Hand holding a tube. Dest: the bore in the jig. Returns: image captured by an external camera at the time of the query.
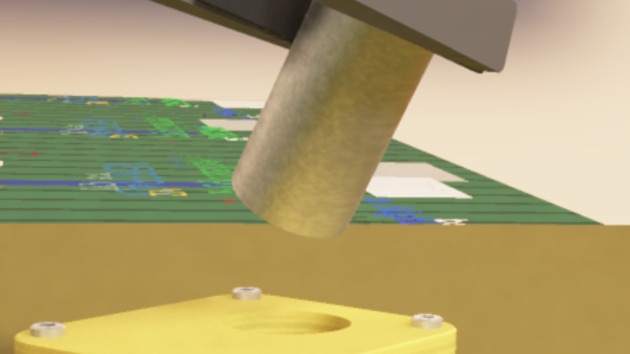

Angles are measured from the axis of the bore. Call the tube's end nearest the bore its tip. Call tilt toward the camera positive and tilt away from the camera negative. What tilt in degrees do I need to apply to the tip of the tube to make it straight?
+23°
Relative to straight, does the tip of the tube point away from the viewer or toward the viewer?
away
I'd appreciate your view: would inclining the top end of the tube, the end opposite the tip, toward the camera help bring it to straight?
No
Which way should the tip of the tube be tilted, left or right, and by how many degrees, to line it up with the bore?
Right, 21 degrees
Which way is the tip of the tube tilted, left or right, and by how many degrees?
Left, 21 degrees
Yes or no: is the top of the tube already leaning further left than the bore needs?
no
